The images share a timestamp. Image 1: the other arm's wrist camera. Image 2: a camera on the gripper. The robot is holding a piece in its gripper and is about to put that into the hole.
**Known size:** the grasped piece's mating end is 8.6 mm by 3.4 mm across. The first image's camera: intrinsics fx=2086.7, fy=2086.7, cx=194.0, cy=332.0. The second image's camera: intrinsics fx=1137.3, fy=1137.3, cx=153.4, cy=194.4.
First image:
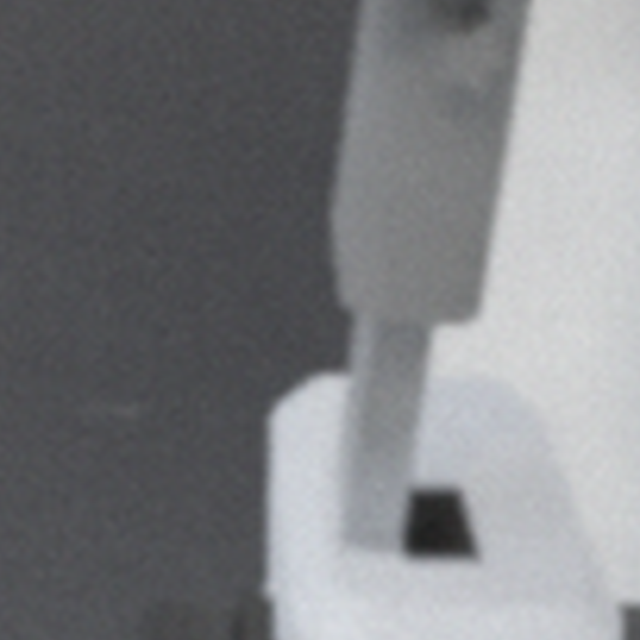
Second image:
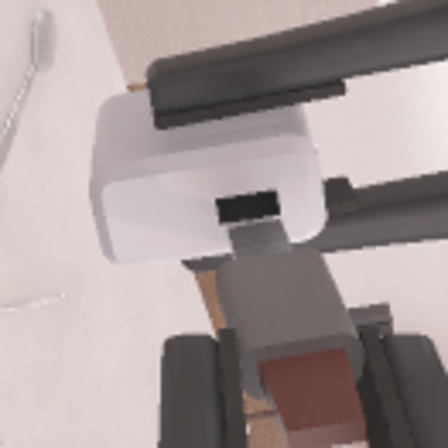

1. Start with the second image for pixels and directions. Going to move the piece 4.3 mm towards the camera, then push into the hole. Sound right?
No. Tilt the piece's tail end 4.2° left and 4.7° away from the camera, pivoting on its tip. Then make that move, and slide it straight in.

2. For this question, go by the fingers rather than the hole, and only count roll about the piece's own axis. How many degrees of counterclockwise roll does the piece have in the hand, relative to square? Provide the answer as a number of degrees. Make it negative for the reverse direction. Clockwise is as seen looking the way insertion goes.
+8.7
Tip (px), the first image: [365, 514]
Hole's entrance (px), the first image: [434, 523]
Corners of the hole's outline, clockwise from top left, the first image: [388, 487], [461, 487], [483, 562], [404, 562]
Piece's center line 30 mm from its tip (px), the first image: [437, 42]
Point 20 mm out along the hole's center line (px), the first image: [454, 212]
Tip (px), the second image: [254, 232]
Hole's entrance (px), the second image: [248, 207]
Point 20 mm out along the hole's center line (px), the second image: [258, 271]
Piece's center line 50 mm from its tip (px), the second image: [314, 400]
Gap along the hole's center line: 0.8 mm
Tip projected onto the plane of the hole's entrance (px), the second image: [254, 230]
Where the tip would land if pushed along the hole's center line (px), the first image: [364, 526]

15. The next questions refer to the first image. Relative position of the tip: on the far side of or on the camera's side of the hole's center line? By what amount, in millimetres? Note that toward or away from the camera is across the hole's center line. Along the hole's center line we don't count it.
Camera's side, 0.9 mm

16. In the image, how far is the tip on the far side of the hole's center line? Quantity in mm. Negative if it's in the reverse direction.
-0.9
